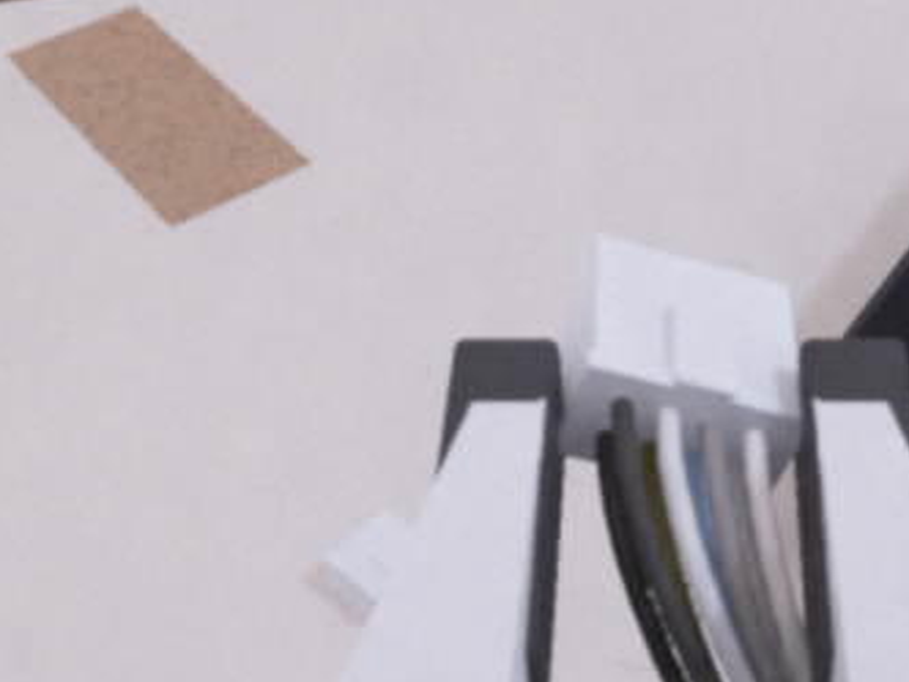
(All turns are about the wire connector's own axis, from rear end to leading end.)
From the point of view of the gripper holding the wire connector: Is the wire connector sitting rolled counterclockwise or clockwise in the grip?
Clockwise
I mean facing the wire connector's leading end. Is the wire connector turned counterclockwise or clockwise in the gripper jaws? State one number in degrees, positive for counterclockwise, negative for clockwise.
+21
